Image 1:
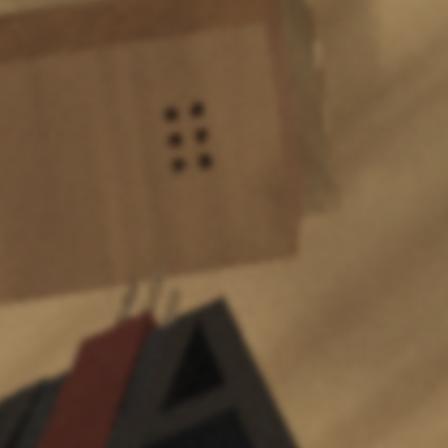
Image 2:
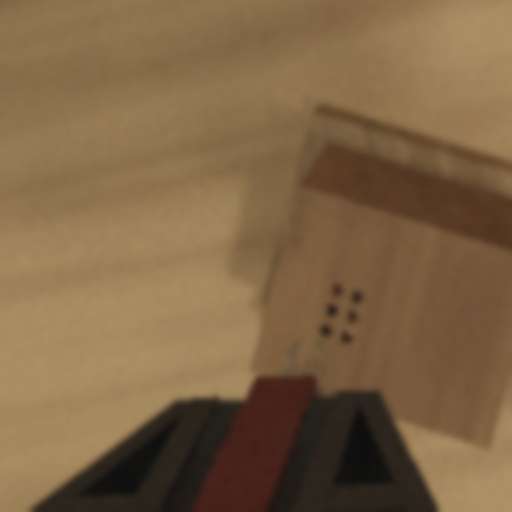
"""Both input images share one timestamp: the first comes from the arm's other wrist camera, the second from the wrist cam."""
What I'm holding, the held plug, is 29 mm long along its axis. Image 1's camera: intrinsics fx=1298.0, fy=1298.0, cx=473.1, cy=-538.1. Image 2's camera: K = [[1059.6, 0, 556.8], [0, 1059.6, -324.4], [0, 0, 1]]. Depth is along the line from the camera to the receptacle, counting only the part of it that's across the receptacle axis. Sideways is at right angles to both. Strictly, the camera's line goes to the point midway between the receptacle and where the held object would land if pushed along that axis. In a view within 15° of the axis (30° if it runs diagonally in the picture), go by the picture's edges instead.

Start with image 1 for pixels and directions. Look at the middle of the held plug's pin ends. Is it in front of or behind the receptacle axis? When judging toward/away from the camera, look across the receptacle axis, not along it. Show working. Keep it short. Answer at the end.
Image 1: tip at [162, 299], receptacle at [187, 138]
Image 2: tip at [309, 367], receptacle at [340, 314]
Let g be the gap along the axis, d the offset away from image 1's camera, and s the offset to the right in image 1
s ≈ 1.8 mm
In image 1 it looks 12.0 mm out along the axis: 0.49 g + 0.87 d - 0.01 s = 12.0
In image 2 it looks 5.4 mm out along the axis: 0.56 g - 0.81 d - 0.2 s = 5.4
Solving: g = 16.7 mm, d = 4.4 mm
Answer: Behind

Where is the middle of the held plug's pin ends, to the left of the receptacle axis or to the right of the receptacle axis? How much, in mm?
1.8 mm right

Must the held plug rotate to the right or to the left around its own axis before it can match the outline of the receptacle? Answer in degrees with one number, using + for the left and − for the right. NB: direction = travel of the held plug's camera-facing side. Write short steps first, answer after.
Across its tip, its midline runs from [145, 307] to [179, 291]
Matched to the receptacle, that would run from [143, 302] to [181, 297]
So it's rolled about 18° to the left
Answer: -18
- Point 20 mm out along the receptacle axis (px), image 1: [148, 270]
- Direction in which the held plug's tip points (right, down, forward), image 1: [-0.02, -0.05, 1.00]
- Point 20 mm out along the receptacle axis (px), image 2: [286, 433]
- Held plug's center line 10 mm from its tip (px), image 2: [282, 434]
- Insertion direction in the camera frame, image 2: [0.07, 0.00, 1.00]
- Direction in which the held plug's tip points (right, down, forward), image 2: [0.02, 0.01, 1.00]
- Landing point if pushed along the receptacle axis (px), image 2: [351, 276]
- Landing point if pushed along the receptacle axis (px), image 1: [193, 186]

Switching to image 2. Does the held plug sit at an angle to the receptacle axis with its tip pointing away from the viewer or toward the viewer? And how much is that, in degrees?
2° away
